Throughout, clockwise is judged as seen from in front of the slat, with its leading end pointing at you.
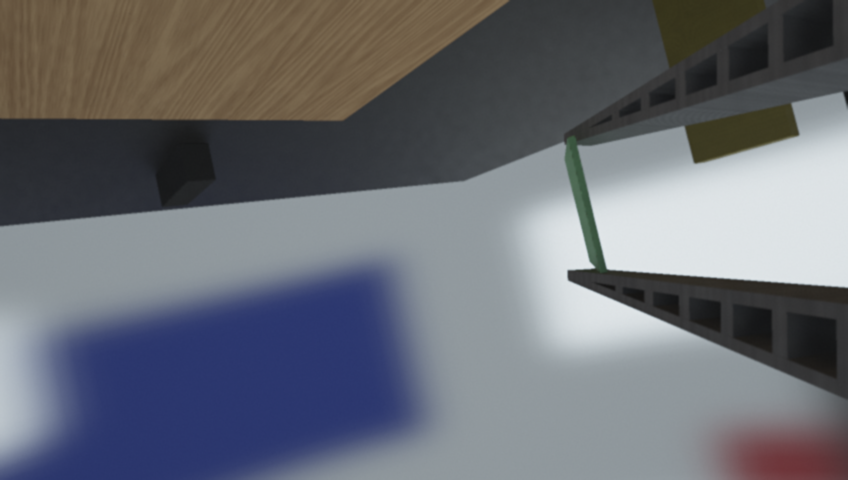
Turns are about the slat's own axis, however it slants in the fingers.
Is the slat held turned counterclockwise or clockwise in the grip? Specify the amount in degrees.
clockwise, 12°
